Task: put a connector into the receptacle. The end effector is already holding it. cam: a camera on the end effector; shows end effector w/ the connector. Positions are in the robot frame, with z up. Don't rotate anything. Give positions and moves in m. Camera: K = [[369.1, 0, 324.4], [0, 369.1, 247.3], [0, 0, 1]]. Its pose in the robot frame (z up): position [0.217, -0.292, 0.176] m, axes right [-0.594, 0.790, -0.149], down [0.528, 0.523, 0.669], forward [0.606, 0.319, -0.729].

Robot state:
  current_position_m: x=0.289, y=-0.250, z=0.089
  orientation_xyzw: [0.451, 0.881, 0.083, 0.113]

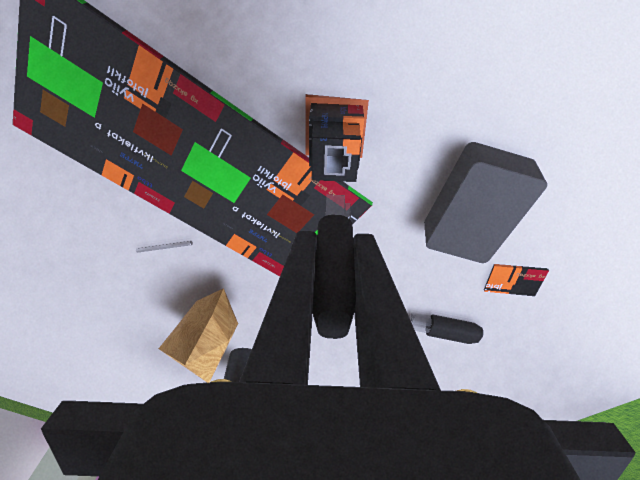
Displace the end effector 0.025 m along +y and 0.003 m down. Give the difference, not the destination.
x=0.000, y=0.025, z=-0.003
